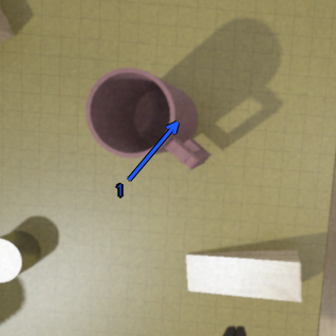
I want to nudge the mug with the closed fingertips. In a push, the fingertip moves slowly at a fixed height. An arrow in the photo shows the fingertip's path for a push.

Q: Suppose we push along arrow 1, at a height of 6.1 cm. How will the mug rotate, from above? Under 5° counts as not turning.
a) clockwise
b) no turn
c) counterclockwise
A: c
